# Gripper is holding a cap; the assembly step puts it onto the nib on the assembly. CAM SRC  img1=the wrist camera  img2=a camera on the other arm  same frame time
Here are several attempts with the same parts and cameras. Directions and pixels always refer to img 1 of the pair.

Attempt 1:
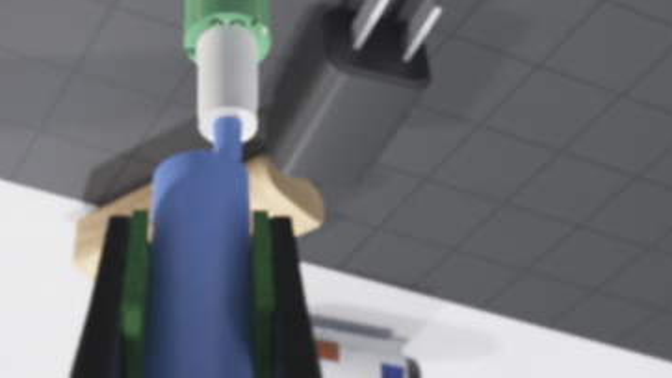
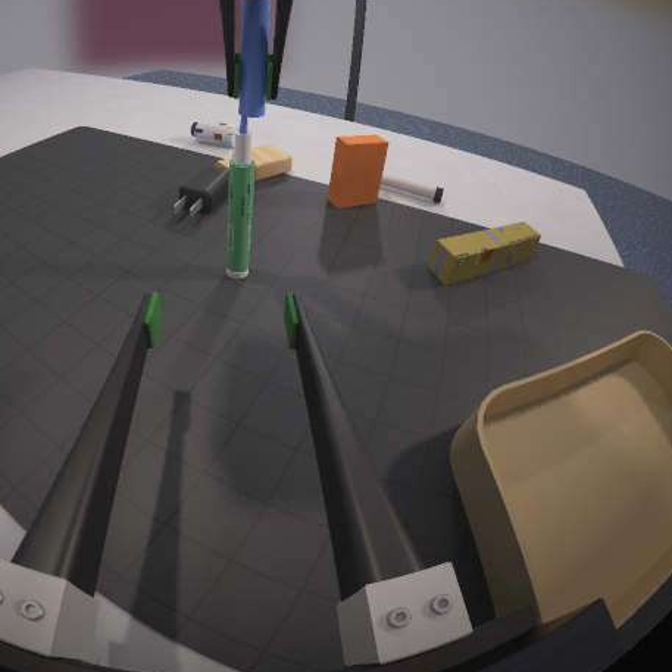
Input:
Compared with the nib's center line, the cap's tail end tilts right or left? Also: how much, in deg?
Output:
0°
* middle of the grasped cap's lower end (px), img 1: (201, 178)
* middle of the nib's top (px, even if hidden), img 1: (228, 186)
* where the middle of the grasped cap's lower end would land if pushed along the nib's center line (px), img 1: (201, 177)

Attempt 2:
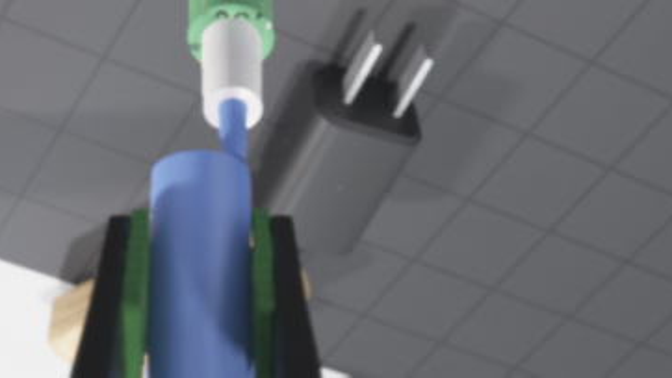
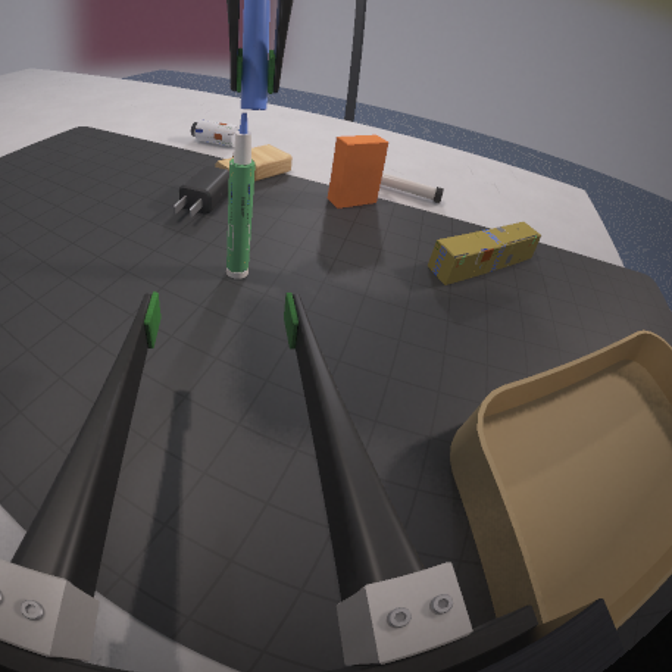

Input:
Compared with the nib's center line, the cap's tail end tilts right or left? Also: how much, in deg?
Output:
0°
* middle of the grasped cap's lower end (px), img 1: (200, 171)
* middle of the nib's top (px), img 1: (233, 161)
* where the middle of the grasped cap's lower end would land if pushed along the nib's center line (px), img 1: (200, 160)

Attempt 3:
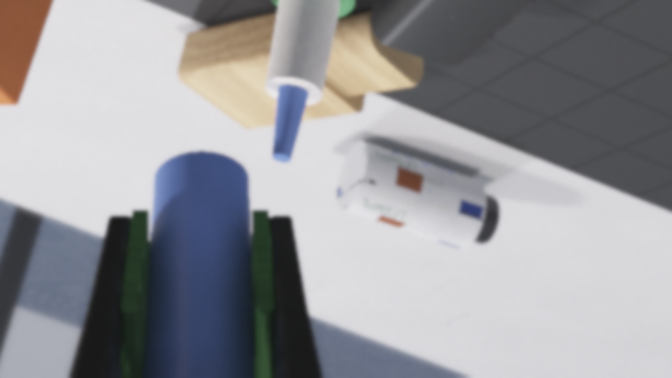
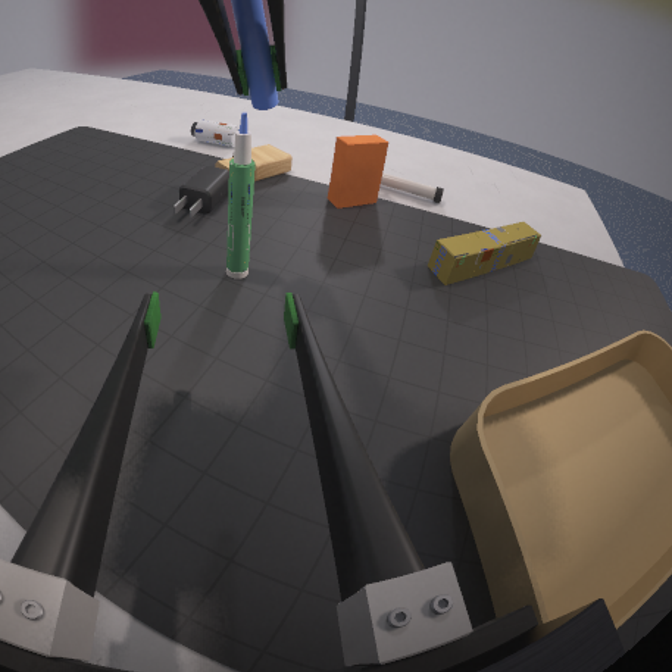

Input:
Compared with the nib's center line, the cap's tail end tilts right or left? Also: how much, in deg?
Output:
right, 10°
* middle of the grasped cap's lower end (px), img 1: (201, 178)
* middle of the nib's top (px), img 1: (281, 158)
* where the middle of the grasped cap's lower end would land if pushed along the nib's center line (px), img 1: (210, 140)

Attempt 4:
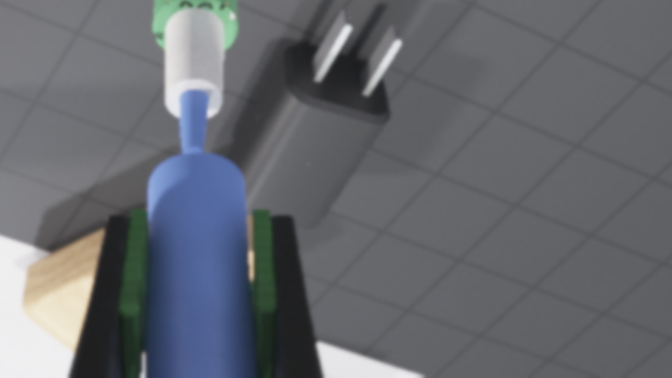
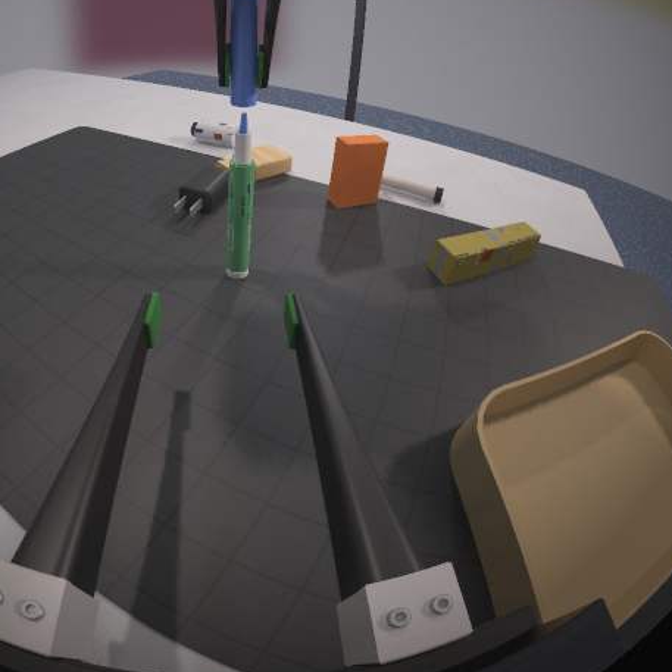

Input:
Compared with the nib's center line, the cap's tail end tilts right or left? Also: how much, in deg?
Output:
right, 2°
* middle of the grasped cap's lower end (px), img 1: (196, 184)
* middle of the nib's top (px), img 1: (192, 153)
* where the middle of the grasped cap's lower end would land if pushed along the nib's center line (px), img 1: (197, 161)
